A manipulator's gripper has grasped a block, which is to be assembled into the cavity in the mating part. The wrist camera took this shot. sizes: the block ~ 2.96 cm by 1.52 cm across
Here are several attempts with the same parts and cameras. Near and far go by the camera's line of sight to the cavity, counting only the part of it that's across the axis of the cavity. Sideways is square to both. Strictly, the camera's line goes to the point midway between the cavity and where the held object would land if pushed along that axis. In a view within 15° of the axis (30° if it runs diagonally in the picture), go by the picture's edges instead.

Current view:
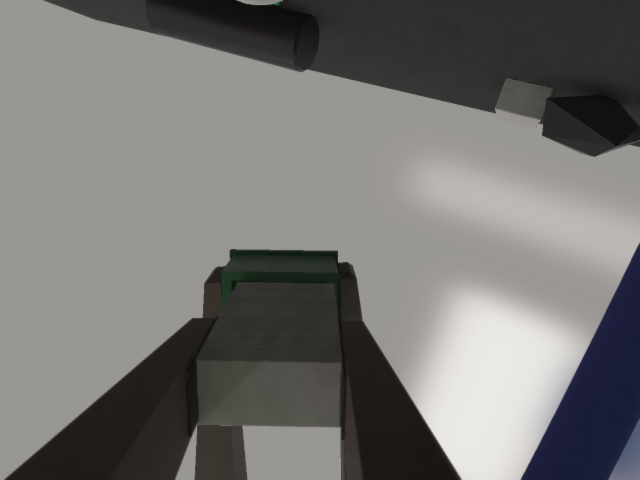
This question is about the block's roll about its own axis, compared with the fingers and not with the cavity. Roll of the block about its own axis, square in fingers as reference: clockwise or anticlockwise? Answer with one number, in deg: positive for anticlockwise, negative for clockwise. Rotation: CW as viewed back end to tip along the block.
0
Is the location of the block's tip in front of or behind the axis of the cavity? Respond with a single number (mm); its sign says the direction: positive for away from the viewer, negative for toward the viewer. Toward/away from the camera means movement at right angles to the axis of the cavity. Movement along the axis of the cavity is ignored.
-1.4

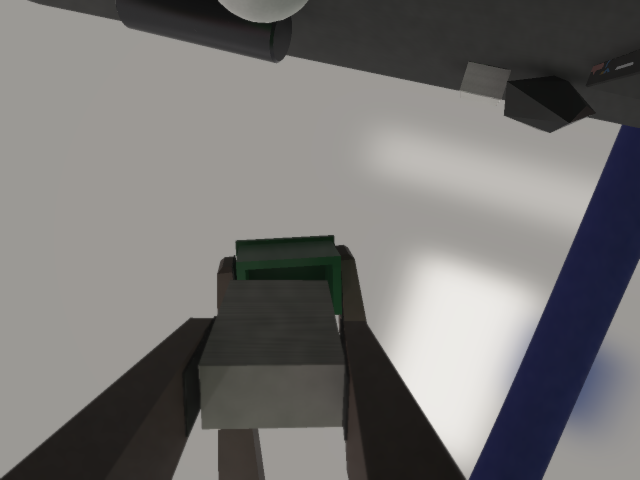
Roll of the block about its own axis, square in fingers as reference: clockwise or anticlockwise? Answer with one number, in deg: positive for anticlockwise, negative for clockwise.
0
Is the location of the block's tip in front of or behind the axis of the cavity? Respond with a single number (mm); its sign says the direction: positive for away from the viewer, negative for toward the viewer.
-2.8

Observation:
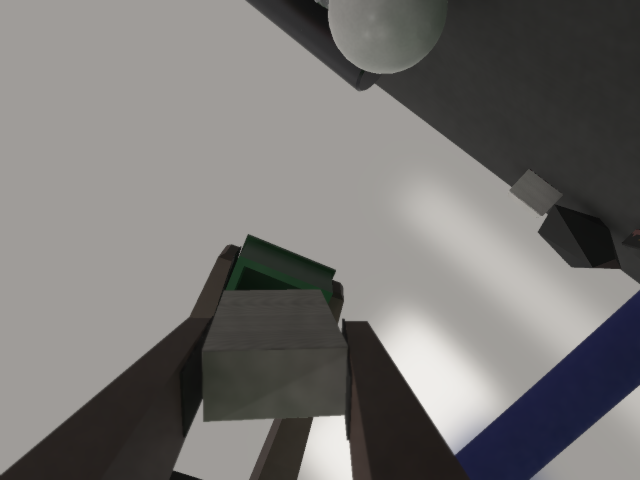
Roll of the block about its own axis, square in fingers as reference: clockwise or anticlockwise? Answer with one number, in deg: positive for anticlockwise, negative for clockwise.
0
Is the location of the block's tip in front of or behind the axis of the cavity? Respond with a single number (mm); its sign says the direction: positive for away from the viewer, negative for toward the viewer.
-5.6

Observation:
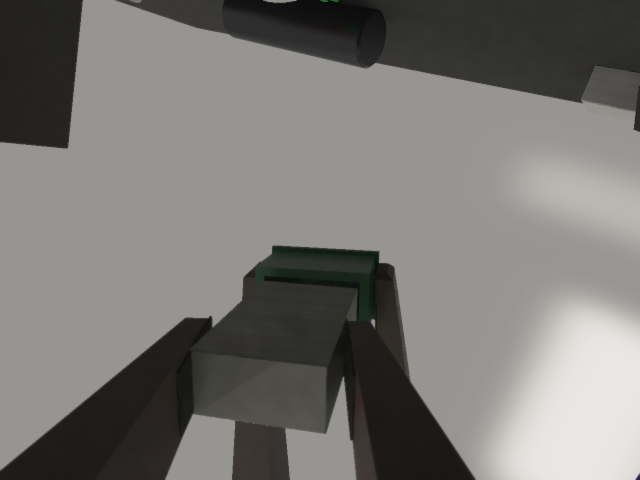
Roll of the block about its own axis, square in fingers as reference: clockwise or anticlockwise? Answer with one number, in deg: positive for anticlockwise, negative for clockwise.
0
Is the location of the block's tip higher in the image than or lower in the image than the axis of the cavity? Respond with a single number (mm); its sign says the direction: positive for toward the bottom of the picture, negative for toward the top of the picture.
0.2

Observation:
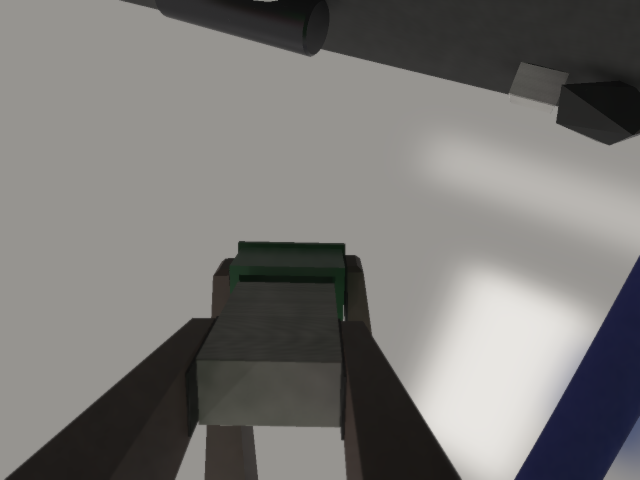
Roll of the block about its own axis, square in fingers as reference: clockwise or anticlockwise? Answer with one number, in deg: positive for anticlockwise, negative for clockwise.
0
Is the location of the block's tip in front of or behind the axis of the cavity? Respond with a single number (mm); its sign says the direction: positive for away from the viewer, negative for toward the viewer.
0.0

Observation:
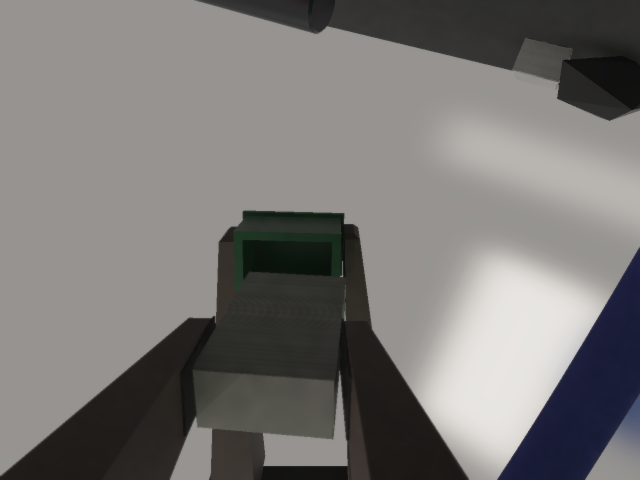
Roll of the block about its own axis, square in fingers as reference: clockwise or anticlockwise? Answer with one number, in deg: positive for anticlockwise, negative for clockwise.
0
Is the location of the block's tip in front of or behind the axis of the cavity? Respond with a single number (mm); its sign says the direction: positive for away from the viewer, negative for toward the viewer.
3.3

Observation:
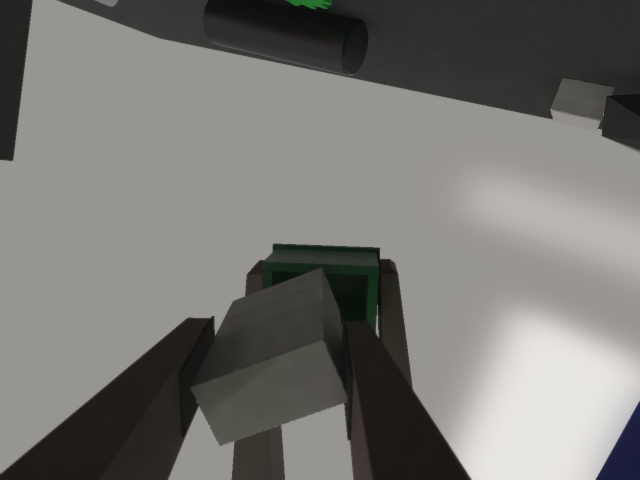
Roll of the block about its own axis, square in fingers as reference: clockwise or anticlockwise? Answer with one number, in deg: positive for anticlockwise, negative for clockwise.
23
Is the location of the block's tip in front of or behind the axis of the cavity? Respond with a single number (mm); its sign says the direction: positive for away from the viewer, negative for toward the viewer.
5.1

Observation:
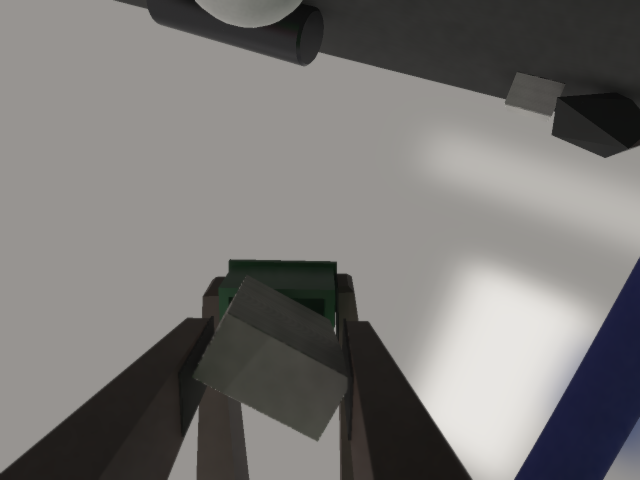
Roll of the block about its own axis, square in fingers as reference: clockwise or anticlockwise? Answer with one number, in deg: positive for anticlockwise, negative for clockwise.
-29
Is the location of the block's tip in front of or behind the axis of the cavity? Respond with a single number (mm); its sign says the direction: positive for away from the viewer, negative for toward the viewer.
-2.3
